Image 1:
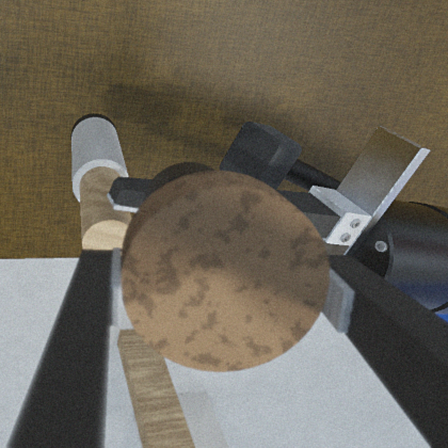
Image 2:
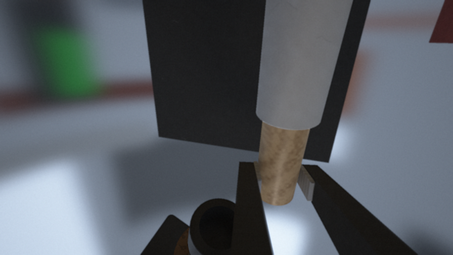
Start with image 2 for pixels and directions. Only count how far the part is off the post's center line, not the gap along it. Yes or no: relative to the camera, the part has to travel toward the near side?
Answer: No

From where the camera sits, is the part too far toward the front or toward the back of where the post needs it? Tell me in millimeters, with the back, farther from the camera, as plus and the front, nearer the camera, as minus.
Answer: -19.9 mm

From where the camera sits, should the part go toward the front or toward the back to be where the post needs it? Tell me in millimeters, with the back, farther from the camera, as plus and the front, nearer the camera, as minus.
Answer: +19.9 mm

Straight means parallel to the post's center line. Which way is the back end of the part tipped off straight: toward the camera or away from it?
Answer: The back end is tipped away from the camera.

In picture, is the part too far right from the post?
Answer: No

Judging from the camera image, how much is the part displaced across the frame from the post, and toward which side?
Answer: 23.9 mm toward the left

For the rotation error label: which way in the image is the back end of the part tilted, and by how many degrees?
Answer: Left, 11°
